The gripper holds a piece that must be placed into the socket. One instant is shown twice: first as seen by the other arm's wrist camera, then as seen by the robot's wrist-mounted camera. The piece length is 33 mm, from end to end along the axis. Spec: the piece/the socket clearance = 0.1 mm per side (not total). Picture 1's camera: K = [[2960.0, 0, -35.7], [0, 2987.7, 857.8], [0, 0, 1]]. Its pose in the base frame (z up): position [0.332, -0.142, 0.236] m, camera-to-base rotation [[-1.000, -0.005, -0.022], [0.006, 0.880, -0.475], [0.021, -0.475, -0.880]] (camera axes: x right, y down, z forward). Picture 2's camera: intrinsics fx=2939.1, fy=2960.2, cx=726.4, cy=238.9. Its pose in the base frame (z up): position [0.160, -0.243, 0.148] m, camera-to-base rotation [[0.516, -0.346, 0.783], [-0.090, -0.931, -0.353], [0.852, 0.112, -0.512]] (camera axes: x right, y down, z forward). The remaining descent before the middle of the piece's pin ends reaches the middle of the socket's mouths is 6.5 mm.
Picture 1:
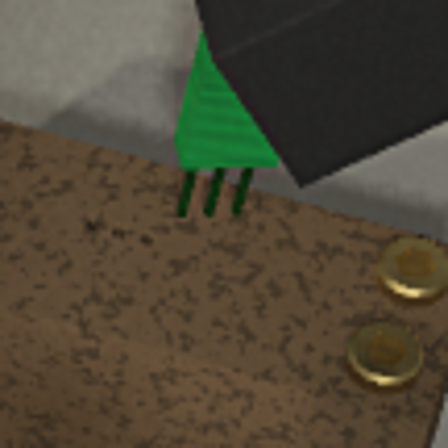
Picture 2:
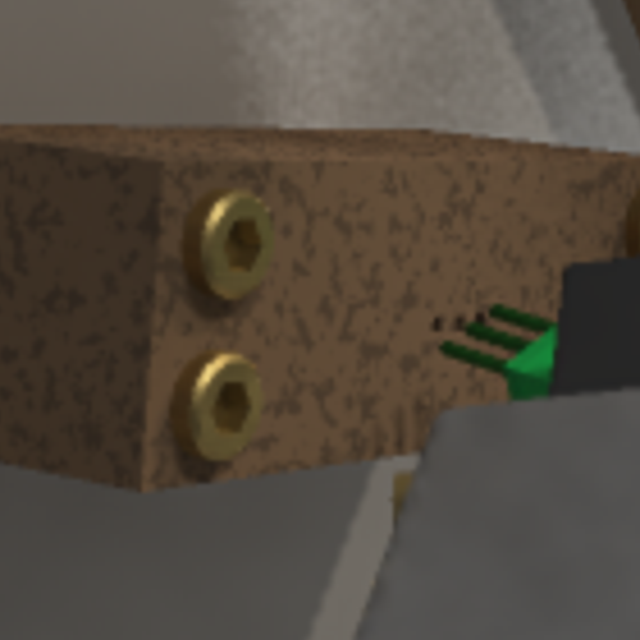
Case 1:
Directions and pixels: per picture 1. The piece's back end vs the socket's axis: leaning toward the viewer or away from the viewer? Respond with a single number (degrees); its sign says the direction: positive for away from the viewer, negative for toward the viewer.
6
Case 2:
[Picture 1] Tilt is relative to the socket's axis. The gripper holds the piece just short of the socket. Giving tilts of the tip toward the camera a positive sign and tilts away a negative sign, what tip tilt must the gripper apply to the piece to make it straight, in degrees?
-6°
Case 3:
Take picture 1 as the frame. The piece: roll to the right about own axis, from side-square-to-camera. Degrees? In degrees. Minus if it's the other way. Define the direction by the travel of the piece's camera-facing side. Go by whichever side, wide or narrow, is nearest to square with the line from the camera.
24
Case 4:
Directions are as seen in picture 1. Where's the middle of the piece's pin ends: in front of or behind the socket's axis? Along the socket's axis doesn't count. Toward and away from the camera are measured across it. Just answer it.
in front
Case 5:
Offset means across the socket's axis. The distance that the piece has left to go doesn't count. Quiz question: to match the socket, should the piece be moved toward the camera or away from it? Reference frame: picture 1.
Away from it
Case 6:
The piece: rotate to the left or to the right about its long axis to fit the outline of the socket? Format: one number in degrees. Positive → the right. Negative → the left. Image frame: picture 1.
-28
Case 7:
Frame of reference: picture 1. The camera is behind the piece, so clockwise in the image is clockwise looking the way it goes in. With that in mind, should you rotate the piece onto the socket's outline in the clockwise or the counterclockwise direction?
Rotate it in the clockwise direction.
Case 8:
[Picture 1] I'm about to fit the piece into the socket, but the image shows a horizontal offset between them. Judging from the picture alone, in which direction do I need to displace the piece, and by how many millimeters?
Left, 7.6 mm.
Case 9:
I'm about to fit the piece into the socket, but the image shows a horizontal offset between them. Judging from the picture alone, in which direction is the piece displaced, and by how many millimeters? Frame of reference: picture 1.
Right, 7.6 mm.
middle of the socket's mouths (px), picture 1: (120, 231)
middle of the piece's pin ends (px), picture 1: (208, 214)
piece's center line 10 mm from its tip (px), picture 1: (231, 129)
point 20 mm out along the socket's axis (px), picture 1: (136, 75)
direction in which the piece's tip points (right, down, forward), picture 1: [-0.13, 0.54, 0.83]
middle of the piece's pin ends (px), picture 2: (468, 328)
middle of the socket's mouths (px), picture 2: (460, 324)
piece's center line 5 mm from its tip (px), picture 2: (524, 347)
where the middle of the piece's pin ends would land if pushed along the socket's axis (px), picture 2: (391, 316)
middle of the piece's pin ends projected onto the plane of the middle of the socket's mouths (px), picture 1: (201, 262)
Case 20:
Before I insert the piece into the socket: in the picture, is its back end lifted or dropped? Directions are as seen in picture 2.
Dropped
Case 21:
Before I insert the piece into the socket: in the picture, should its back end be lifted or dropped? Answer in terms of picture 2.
Lifted
